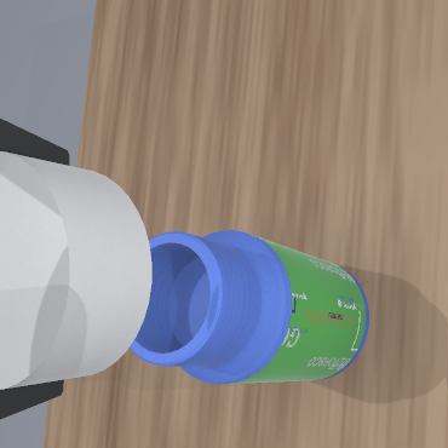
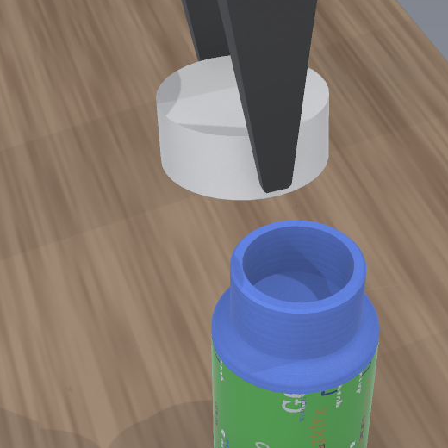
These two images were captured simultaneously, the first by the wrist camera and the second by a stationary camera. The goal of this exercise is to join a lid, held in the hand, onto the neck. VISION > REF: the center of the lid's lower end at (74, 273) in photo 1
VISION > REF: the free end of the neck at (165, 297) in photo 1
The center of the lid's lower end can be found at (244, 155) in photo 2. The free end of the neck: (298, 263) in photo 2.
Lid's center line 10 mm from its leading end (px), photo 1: (29, 271)
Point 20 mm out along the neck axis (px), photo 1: (109, 289)
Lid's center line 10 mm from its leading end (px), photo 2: (243, 122)
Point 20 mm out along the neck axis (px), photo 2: (300, 211)
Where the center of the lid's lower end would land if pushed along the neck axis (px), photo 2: (244, 276)
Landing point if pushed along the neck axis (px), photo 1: (211, 296)

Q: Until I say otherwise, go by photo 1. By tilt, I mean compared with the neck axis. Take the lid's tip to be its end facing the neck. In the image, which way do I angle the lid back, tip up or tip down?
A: Tip down

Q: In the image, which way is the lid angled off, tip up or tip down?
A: Tip up

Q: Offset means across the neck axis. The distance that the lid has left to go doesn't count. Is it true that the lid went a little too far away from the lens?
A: No

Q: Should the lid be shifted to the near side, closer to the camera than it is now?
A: No
